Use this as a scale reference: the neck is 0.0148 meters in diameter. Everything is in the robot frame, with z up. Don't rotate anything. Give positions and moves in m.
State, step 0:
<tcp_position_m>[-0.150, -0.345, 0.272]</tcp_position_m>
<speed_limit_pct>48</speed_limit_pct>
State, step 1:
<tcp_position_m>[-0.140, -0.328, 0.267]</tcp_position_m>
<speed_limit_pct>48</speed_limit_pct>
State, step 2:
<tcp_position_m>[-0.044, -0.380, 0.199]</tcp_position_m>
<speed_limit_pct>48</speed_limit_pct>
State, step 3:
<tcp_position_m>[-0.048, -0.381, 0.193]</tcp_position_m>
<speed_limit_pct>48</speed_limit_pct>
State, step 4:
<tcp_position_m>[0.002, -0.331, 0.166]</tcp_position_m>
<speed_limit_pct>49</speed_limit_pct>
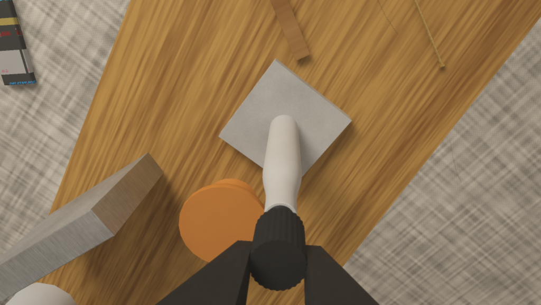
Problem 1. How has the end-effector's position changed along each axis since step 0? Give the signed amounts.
[0.152, 0.014, -0.106]

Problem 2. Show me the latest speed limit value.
49%
